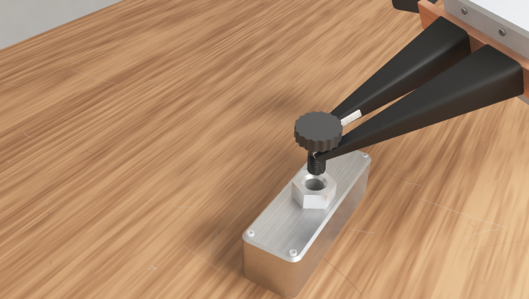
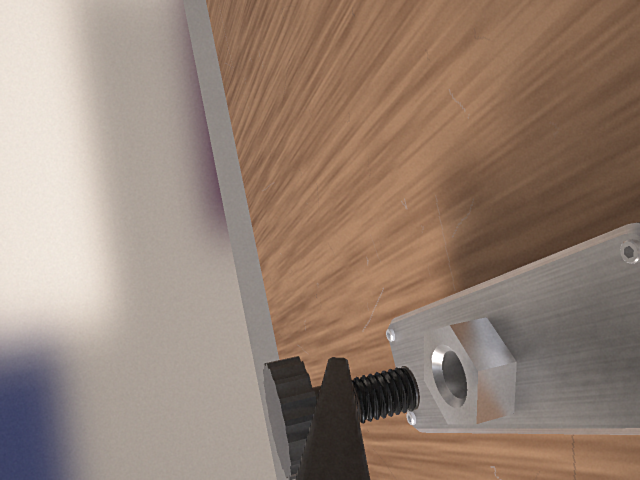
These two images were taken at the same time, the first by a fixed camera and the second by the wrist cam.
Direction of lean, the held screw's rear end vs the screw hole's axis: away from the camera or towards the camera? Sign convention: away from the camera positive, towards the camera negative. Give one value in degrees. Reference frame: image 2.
6
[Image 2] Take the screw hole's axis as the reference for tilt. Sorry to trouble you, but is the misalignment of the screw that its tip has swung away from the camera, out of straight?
No
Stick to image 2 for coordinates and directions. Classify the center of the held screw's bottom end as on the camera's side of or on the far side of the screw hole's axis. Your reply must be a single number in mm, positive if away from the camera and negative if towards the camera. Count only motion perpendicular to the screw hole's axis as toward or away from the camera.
0.7
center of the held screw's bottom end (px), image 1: [316, 169]
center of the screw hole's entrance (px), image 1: [314, 182]
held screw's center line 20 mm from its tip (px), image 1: [317, 146]
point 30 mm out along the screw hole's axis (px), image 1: [318, 145]
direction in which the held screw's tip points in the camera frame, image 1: [0.03, 0.75, 0.67]
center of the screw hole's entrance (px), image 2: [448, 376]
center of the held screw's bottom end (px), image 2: [411, 387]
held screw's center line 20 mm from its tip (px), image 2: [338, 405]
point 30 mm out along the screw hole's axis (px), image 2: [346, 401]
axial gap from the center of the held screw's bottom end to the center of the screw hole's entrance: 11.4 mm
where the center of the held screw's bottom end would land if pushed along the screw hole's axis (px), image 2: [448, 378]
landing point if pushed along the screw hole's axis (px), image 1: [314, 183]
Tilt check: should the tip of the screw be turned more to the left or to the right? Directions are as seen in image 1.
left
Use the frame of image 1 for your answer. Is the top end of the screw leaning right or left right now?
Left
